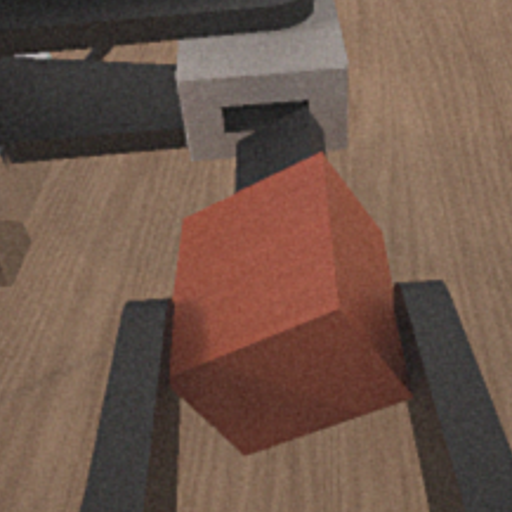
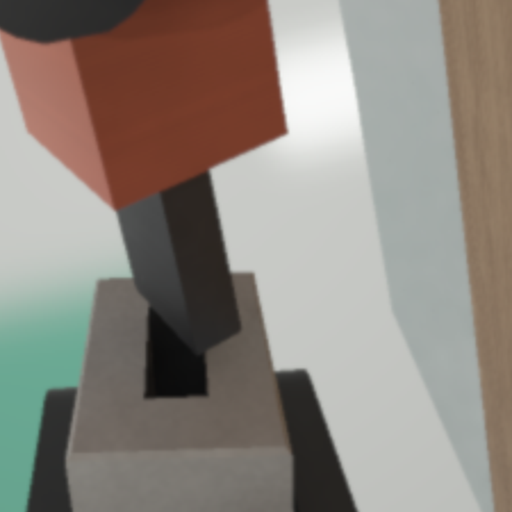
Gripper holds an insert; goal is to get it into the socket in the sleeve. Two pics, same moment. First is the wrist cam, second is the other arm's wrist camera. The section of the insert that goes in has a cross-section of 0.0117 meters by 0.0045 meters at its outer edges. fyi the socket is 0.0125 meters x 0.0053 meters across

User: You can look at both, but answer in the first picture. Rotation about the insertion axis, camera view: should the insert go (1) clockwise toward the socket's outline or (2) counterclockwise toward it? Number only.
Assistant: 1

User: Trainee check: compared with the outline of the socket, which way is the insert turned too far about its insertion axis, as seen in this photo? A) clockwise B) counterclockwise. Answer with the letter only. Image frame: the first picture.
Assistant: B
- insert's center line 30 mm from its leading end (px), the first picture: [285, 305]
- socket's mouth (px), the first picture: [265, 116]

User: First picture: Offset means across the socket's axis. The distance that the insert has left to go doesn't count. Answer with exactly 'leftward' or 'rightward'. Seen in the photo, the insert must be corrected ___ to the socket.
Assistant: leftward

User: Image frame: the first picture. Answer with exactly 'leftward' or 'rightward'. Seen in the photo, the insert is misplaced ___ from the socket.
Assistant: rightward
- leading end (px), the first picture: [279, 133]
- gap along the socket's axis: 2 mm
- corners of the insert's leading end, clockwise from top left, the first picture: [238, 140], [305, 106], [321, 127], [255, 160]
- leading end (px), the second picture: [186, 311]
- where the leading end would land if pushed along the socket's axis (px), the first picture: [278, 121]
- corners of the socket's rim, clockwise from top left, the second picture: [147, 306], [202, 304], [209, 396], [143, 399]

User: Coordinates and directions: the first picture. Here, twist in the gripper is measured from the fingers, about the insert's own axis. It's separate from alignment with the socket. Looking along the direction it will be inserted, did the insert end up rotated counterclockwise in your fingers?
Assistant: Yes
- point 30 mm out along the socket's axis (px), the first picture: [280, 301]
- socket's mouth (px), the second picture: [175, 347]

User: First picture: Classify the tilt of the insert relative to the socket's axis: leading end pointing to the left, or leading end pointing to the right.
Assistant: right

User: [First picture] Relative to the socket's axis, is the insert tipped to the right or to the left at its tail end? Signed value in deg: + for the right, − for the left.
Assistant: -2
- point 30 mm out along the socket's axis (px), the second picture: [149, 21]

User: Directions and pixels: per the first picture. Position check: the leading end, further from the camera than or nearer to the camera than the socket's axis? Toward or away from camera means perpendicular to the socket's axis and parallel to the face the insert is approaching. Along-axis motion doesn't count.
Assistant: further

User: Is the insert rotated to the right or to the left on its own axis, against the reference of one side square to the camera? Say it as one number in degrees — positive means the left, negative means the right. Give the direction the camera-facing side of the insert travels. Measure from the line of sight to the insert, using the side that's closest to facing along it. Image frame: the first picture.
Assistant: 30

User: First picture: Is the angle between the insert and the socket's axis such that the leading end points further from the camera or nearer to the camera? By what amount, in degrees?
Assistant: further, 7 degrees

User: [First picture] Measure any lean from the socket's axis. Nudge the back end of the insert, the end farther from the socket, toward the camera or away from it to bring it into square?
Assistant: Away from it
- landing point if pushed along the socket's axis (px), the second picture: [187, 334]
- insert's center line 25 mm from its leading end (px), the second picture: [126, 55]
